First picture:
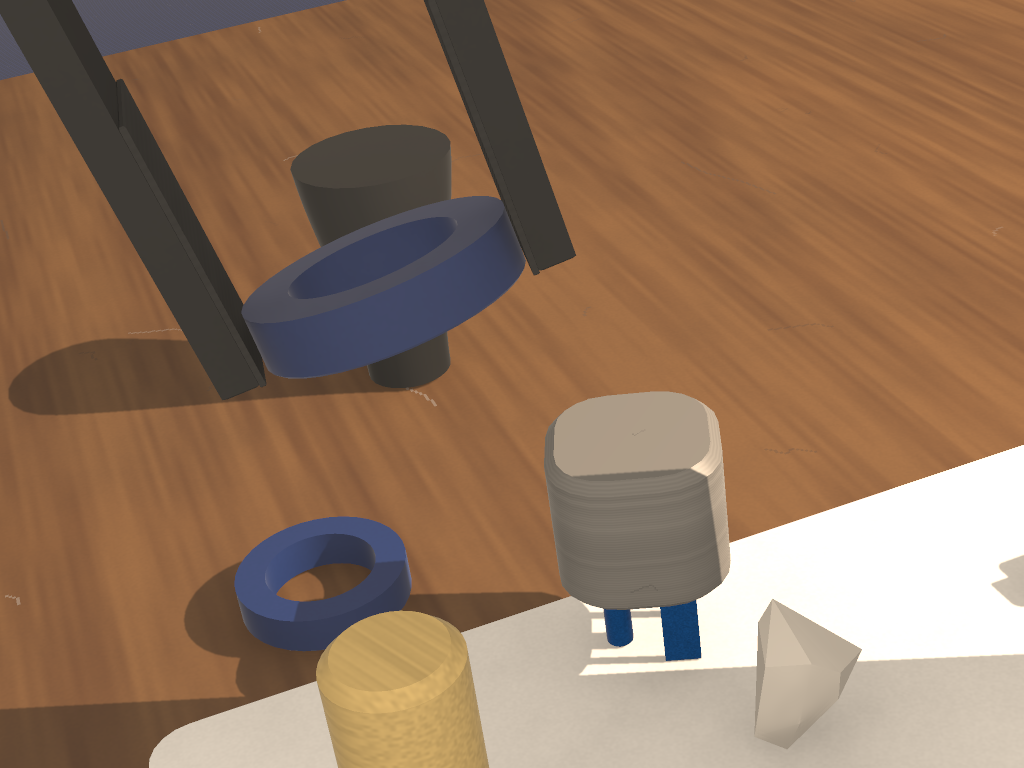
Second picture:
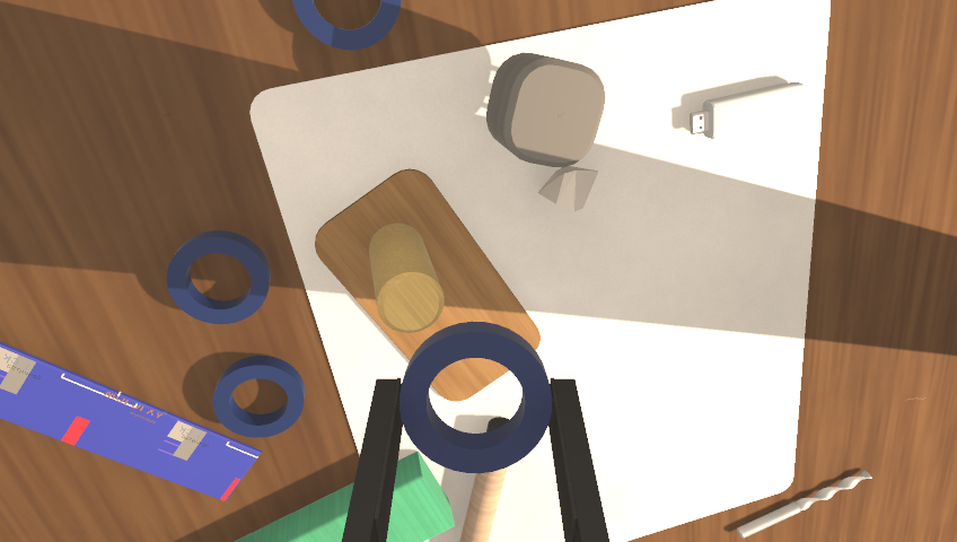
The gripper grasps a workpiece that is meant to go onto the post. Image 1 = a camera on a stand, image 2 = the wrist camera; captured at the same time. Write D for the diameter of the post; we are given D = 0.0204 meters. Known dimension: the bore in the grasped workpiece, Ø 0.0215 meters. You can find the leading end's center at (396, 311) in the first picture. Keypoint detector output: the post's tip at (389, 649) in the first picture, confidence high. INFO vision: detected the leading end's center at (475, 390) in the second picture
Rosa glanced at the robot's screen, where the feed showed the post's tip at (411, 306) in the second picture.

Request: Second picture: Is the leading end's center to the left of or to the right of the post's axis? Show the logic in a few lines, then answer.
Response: Leading end at (475, 390), post at (411, 306)
Gap along the axis ≈ 48.1 mm
Pushed straight on, it lands at (441, 299)
Its miss has a component of 30.7 px right
Scale that way ≈ 3.35 px/mm
Offset = 30.7 / 3.35 = 9.2 mm
Final answer: right

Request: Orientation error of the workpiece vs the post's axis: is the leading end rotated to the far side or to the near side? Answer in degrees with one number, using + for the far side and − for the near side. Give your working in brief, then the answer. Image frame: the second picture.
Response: If it were straight, the workpiece would be seen about 37° from end-on
It's seen about 24° from end-on
Its tail end leans 37 - 24 = 13° to the near side, so its leading end points to the far side
Final answer: +13

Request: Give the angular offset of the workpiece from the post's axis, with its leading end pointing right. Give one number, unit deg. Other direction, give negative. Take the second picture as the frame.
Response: +9
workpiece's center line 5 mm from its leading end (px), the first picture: (379, 273)
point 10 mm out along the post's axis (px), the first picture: (376, 589)
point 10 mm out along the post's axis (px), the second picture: (415, 321)
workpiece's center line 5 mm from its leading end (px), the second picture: (475, 399)
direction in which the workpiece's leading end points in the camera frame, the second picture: [0.00, -0.22, 0.98]
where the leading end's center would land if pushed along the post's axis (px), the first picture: (455, 629)
